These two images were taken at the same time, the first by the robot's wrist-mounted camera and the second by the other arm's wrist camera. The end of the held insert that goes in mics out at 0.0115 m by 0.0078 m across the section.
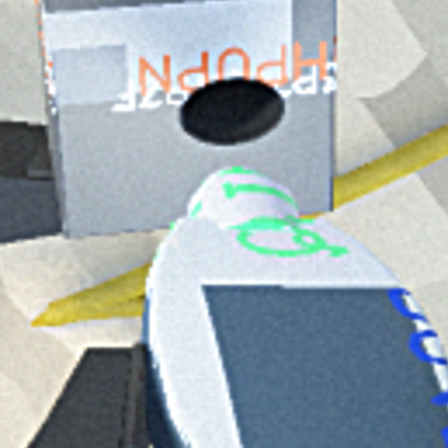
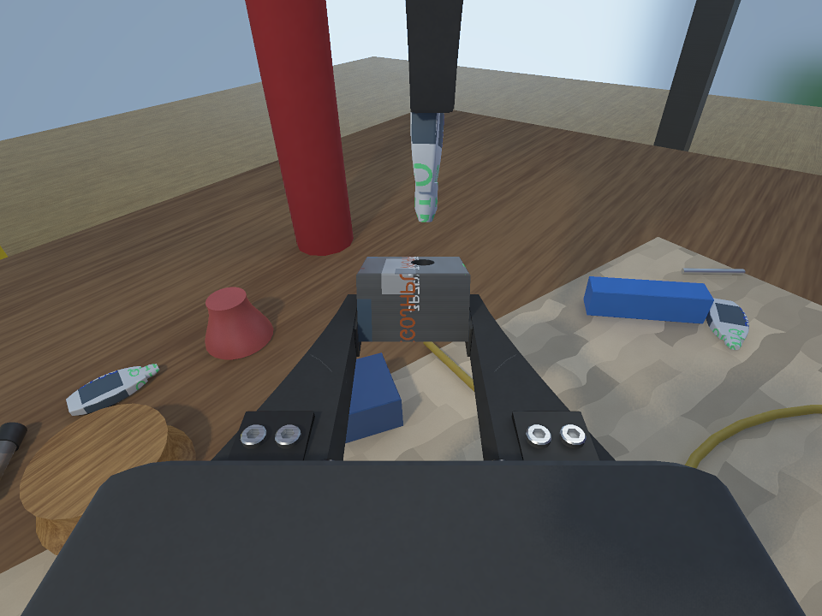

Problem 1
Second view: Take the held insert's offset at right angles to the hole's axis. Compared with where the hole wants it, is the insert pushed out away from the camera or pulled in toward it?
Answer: Pulled in
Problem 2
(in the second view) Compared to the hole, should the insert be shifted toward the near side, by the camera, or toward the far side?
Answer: Toward the far side, 2.0 mm.
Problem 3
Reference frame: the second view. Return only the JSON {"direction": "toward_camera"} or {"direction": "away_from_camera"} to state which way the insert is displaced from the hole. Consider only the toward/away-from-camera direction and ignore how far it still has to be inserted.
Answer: {"direction": "toward_camera"}
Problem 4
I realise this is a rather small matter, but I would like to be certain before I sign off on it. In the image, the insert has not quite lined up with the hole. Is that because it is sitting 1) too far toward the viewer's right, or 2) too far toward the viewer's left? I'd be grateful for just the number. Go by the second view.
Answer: 1
